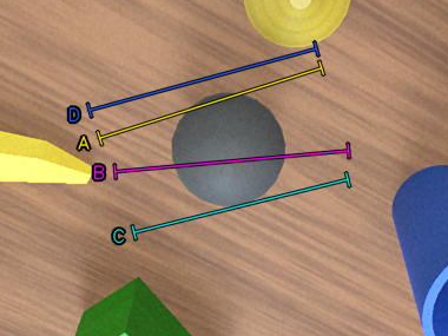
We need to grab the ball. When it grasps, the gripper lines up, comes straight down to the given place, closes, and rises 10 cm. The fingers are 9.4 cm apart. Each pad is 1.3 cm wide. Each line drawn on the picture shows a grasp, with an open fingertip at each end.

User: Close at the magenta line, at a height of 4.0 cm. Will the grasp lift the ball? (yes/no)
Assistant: no
